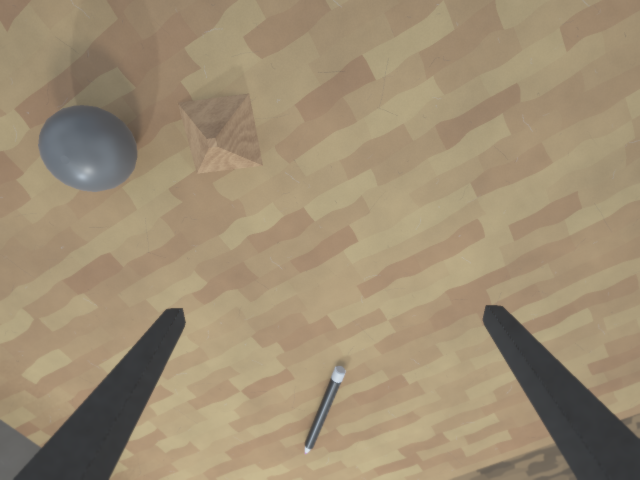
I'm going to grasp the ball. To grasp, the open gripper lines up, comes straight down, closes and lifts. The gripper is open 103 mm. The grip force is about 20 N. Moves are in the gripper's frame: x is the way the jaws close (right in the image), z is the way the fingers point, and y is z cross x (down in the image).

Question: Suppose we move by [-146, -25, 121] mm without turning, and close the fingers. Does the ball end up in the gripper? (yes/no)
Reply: yes

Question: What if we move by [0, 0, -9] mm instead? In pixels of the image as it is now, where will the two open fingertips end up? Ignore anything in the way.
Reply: [175, 331] and [494, 329]

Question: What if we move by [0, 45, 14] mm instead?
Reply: [213, 379] and [451, 377]

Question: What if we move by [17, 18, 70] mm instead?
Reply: [265, 262] and [458, 260]

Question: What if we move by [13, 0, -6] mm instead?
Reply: [218, 325] and [530, 322]

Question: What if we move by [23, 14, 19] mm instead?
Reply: [263, 314] and [517, 311]

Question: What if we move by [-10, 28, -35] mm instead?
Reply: [128, 466] and [479, 464]

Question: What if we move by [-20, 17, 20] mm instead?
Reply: [159, 319] and [409, 317]

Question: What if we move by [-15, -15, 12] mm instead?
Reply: [144, 260] and [434, 257]
